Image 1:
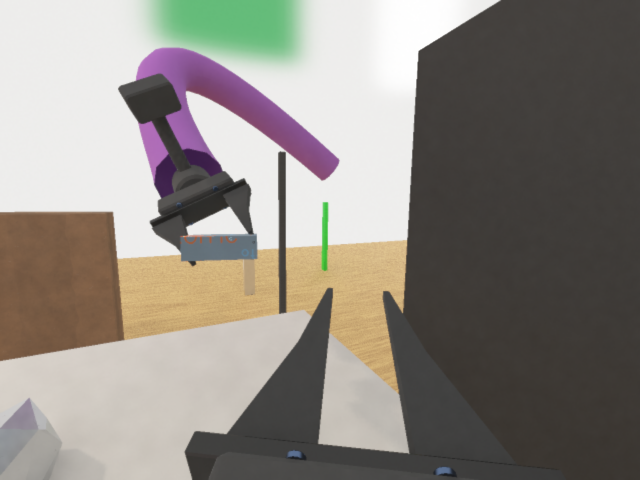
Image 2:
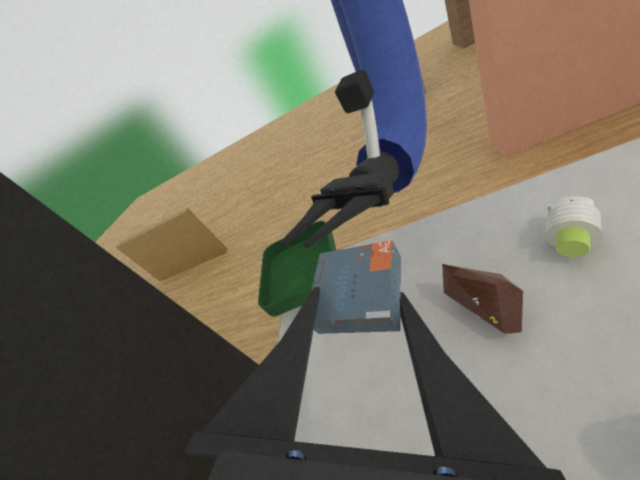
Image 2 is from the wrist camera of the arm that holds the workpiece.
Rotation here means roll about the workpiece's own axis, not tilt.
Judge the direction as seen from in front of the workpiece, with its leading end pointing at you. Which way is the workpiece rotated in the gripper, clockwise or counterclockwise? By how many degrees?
Clockwise, 27°
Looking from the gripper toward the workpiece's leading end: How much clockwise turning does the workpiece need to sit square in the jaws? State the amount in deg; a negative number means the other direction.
27
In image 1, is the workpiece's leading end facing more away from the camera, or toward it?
Toward
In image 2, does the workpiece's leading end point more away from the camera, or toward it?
Away
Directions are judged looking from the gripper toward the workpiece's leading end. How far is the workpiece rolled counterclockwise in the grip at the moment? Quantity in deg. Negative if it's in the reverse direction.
27
